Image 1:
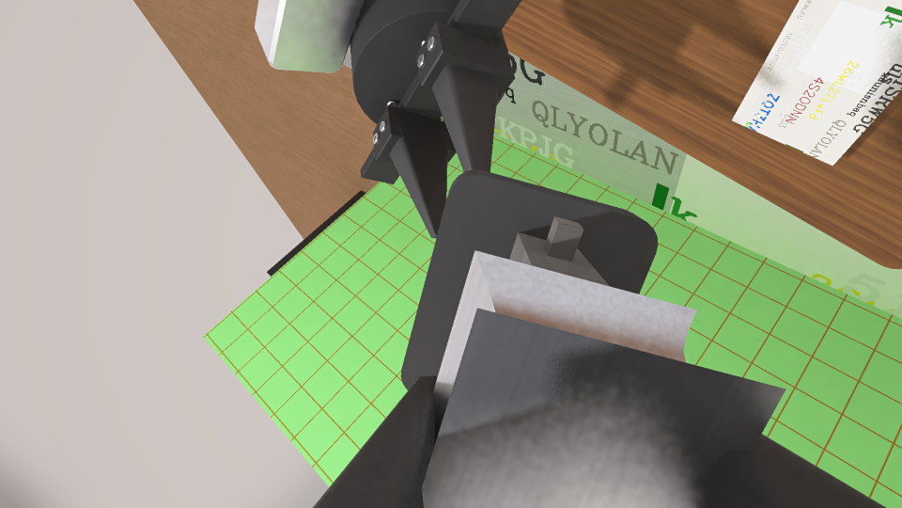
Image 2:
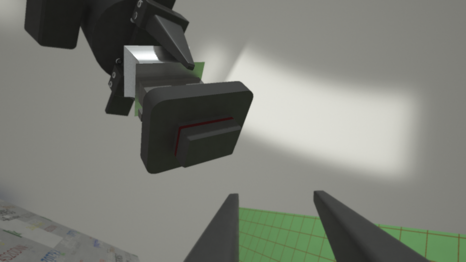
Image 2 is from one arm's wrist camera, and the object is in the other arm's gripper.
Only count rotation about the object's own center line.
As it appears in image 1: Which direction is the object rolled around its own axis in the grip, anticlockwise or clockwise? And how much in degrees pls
18° clockwise
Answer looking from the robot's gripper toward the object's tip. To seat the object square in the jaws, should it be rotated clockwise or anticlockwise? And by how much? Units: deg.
18° anticlockwise
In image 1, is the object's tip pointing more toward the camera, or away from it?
away
